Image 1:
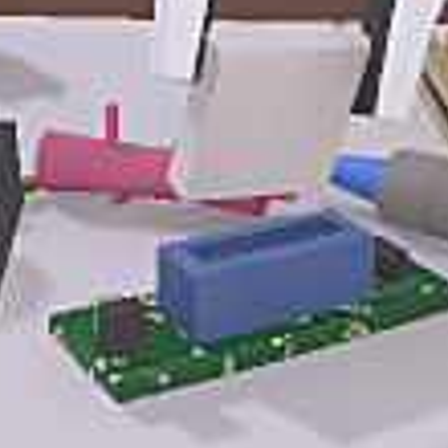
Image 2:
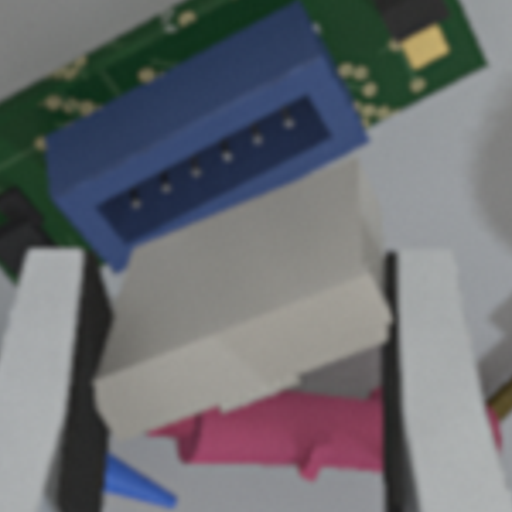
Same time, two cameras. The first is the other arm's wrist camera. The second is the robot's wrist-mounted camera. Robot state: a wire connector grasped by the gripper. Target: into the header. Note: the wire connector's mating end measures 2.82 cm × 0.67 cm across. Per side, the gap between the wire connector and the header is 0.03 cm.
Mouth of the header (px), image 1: [267, 239]
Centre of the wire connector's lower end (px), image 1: [247, 185]
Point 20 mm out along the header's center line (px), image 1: [268, 131]
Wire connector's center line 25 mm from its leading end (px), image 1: [284, 63]
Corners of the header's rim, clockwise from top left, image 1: [184, 248], [324, 216], [347, 229], [204, 263]
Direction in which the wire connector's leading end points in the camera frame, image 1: [-0.25, 0.90, 0.35]
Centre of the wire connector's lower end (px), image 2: [256, 226]
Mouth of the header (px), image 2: [213, 171]
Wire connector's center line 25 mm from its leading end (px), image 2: [242, 335]
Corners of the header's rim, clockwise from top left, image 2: [93, 206], [307, 93], [333, 137], [125, 245]
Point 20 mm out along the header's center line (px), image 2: [241, 280]
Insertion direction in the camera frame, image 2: [-0.22, -0.67, 0.71]
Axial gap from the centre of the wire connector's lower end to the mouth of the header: 9.7 mm
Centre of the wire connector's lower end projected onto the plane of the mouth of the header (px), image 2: [242, 177]
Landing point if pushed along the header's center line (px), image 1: [247, 236]
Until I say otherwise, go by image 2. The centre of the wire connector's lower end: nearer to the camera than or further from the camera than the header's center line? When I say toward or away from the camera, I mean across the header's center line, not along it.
Further
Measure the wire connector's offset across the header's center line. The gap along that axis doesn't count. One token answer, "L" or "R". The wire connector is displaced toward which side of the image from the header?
R
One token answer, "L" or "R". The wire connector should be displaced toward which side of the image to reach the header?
L
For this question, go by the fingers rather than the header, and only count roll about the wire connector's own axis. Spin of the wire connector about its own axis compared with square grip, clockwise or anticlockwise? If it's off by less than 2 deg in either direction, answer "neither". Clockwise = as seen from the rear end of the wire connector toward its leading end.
Anticlockwise
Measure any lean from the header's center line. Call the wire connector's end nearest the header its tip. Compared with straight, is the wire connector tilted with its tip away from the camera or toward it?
It's tilted with its tip away from the camera.
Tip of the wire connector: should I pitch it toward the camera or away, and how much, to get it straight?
Toward, 16°
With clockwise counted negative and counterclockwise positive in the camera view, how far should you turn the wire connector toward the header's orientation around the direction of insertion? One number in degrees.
+2°
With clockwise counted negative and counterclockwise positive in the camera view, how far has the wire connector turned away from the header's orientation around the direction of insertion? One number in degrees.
-2°
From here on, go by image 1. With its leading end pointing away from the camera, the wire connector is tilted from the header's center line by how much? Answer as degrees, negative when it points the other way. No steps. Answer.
13
